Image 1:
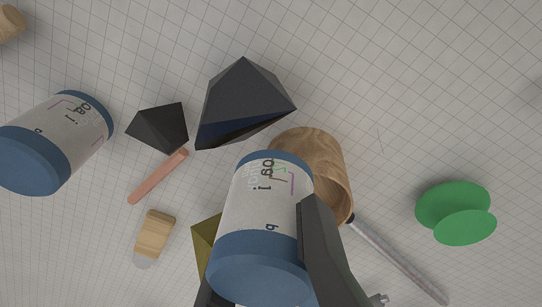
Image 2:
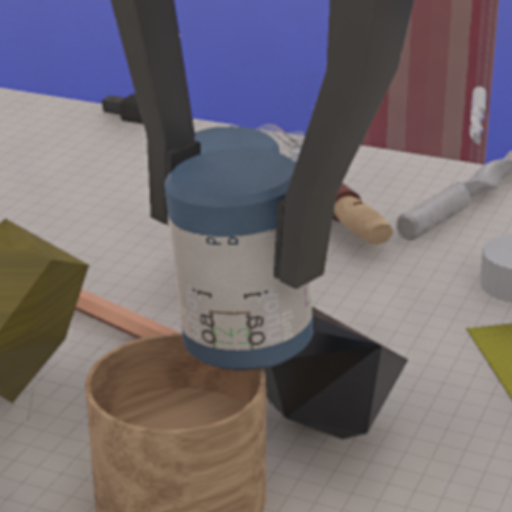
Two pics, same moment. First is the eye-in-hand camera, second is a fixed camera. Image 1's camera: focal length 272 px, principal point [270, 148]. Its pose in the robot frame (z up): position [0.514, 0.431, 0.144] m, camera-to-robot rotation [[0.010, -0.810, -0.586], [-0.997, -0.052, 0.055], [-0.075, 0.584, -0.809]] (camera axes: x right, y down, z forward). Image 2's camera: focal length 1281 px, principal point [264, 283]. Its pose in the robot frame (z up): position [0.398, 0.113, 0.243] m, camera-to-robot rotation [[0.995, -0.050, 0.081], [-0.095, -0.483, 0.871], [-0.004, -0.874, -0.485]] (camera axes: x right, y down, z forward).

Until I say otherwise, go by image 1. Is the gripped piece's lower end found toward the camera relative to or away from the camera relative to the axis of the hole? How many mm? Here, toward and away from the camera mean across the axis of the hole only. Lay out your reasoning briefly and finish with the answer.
Image 1: leading end at [273, 176], hole at [305, 207]
Image 2: leading end at [248, 339], hole at [175, 379]
Let g be the gap along the axis, d the offset away from image 1's camera, and s the offset to the right in image 1
s ≈ -16.4 mm
In image 1 it looks -15.0 mm out along the axis: 0.74 g + 0.67 d + 0.05 s = -15.0
In image 2 it looks 22.1 mm across the axis (right is positive): -1.0 d + 0.04 s = 22.1
Solving: g = 1.4 mm, d = -22.8 mm
Final answer: Toward, 22.8 mm
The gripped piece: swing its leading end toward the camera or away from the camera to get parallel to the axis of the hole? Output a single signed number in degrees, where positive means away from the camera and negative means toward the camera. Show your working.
If it were straight, the gripped piece would be seen about 42° from end-on
It's seen about 46° from end-on
Its tail end leans 46 - 42 = 4° away from the camera, so its leading end points toward the camera
Final answer: 4
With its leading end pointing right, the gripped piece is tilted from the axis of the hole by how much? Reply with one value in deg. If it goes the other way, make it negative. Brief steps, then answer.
Leading end at [273, 176]
50 mm back along its center line: [260, 277]
If it were straight, that would be at [264, 273]
The difference has a component of 4.4 px left
At about 2.85 px/mm, that's 4.4 / 2.85 = 1.5 mm
Its tail end leans asin(1.5 / 50) = 2° that way, so its leading end points right
Final answer: 2
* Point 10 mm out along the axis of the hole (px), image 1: [305, 222]
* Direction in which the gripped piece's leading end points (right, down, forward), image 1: [0.10, -0.63, 0.77]
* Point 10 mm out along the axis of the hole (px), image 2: [174, 349]
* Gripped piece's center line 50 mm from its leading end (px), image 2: [234, 184]
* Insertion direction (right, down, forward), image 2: [0.00, 0.87, 0.49]
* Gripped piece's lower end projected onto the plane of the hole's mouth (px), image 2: [248, 343]
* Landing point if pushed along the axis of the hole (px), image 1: [274, 174]
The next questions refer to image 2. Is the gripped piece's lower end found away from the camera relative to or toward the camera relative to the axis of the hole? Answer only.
Away
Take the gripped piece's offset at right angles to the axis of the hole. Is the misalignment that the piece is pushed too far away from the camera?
Yes
